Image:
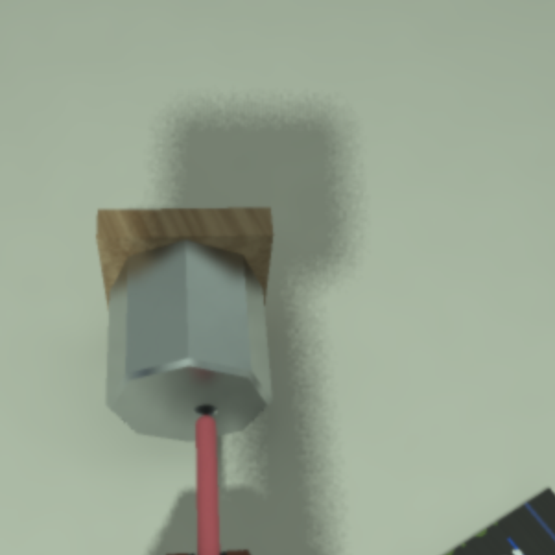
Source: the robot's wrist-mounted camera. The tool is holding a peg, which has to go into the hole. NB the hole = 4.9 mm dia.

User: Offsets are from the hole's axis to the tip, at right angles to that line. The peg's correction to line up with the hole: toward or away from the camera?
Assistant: Away
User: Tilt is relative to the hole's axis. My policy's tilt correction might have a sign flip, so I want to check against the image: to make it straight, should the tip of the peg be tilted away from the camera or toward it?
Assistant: The tip should be tilted toward the camera.
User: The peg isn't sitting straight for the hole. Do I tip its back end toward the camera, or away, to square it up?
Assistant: Away
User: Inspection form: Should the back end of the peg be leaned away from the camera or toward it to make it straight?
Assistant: The back end should be leaned 4° away from the camera.
